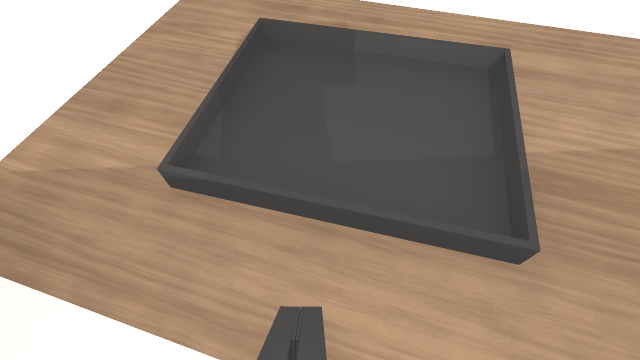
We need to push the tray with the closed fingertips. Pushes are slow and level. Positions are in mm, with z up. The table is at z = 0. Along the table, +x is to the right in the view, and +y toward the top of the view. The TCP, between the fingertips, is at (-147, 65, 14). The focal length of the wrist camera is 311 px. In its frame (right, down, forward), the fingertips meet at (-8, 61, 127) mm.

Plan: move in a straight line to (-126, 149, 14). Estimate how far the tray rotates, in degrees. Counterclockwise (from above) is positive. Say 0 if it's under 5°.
0

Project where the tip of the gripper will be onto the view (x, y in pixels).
(342, 166)

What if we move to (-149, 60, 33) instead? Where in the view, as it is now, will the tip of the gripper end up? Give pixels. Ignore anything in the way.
(288, 335)

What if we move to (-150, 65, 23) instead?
(291, 326)

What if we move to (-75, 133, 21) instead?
(444, 182)

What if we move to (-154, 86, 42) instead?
(278, 256)
